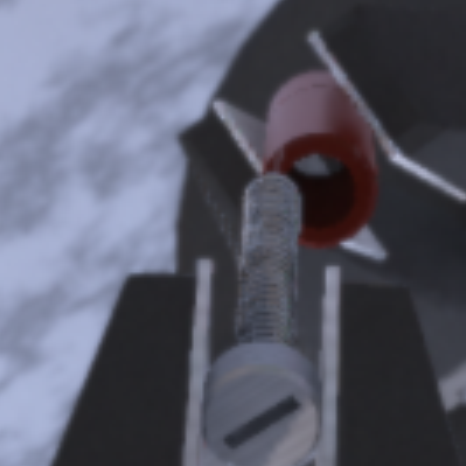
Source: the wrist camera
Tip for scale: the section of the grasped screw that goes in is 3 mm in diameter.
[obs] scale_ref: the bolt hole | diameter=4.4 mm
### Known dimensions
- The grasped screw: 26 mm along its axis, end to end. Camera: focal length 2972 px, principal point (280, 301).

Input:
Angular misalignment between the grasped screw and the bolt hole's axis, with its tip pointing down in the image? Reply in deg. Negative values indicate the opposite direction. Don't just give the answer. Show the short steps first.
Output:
Tip at (272, 197)
20 mm back along its center line: (264, 364)
If it were straight, that would be at (264, 280)
The difference has a component of 86.1 px down in the image
At about 20.73 px/mm, that's 86.1 / 20.73 = 4.2 mm
Its back end leans asin(4.2 / 20) = 12° that way, so its tip points up in the image
Answer: -12

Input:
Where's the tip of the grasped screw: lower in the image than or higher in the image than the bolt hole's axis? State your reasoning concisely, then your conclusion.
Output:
Tip at (272, 197), bolt hole at (318, 191)
Gap along the axis ≈ 15.3 mm
Pushed straight in, it lands at (276, 146)
Its miss has a component of 45.0 px up in the image
Scale that way ≈ 16.87 px/mm
Offset = 45.0 / 16.87 = 2.7 mm
Answer: higher

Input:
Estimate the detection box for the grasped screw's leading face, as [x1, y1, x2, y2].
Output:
[245, 172, 299, 222]

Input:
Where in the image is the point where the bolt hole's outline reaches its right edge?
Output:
(356, 192)

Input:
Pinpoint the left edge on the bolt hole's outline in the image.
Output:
(281, 191)

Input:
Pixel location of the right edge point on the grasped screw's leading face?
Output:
(299, 197)

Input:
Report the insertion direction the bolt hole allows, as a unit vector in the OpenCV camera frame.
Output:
[0.01, -0.23, 0.97]

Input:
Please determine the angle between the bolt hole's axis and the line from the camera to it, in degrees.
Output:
11 degrees

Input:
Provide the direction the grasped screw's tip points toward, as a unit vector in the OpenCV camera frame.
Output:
[0.02, -0.43, 0.90]
